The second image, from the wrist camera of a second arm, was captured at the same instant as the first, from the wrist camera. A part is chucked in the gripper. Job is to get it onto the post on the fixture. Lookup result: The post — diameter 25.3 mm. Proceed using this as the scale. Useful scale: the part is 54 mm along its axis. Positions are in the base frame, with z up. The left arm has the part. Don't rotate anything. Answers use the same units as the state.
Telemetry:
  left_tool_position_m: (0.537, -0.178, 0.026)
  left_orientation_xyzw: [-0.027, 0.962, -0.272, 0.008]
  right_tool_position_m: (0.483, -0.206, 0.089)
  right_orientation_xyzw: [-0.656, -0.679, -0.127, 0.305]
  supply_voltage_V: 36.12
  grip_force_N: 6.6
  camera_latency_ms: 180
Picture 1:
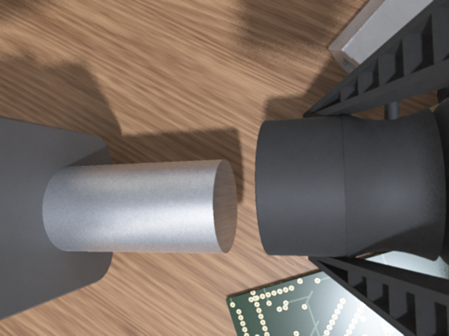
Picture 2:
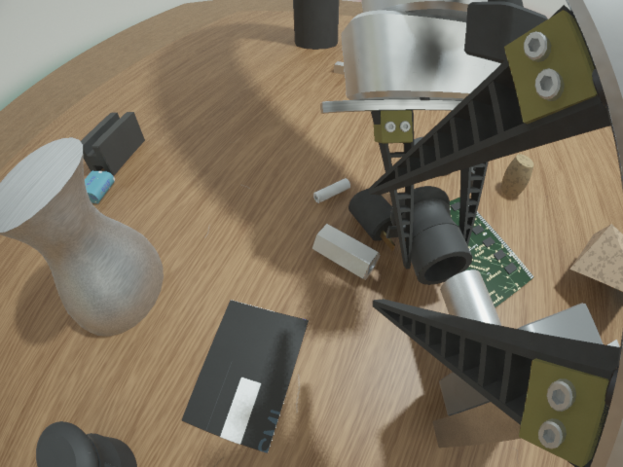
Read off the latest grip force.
6.6 N
